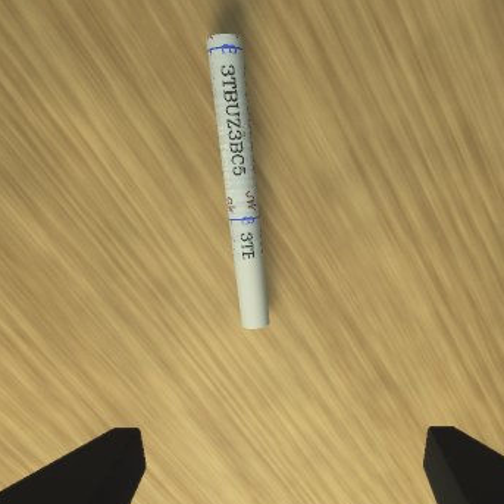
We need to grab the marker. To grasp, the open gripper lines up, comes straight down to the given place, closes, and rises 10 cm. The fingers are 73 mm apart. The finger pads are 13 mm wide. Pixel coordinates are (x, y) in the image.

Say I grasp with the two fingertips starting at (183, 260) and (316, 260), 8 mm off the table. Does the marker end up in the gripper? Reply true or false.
true
